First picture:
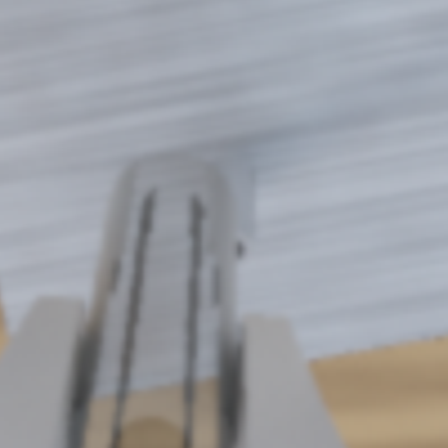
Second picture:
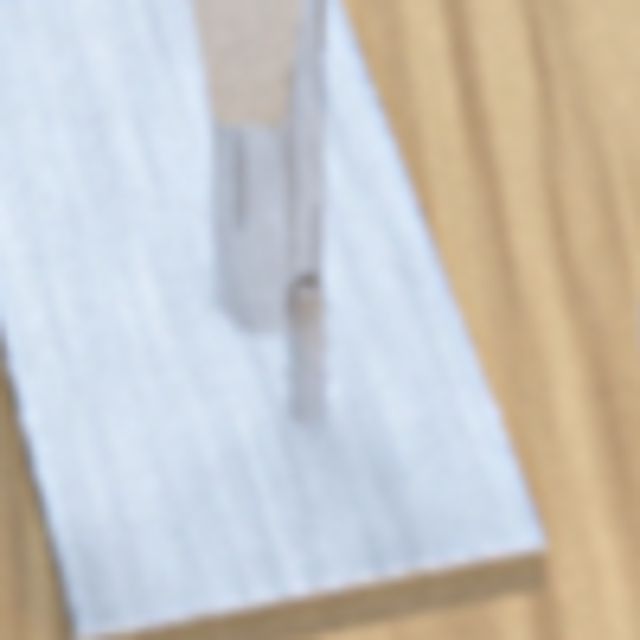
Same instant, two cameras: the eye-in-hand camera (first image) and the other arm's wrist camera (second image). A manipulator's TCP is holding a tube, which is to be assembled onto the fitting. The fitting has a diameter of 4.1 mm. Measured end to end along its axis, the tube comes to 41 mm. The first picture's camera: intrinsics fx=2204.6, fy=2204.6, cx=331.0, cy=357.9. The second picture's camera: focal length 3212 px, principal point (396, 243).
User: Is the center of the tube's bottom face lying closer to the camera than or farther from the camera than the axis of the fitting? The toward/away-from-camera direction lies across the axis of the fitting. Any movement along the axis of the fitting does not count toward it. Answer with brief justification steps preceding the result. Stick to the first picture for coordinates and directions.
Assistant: The first picture: leading end at (172, 212), fitting at (229, 249)
The second picture: leading end at (267, 299), fitting at (307, 281)
Let g be the gap along the axis, d the offset away from the first picture's camera, and s the offset to the right in the first picture
s ≈ -4.3 mm
In the first picture it looks -2.6 mm out along the axis: 0.34 g + 0.94 d + 0.04 s = -2.6
In the second picture it looks -1.6 mm out along the axis: 0.68 g + 0.73 s = -1.6
Solving: g = 2.3 mm, d = -3.4 mm
Final answer: closer
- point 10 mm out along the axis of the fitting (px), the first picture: (229, 297)
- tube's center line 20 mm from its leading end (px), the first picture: (163, 313)
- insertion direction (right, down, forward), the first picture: [-0.04, -0.38, 0.92]
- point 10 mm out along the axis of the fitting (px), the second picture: (307, 202)
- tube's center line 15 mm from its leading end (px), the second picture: (267, 178)
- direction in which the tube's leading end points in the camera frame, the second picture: [-0.03, 0.69, 0.72]
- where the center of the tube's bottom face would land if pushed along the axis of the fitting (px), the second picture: (268, 316)
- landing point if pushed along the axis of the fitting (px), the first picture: (173, 202)
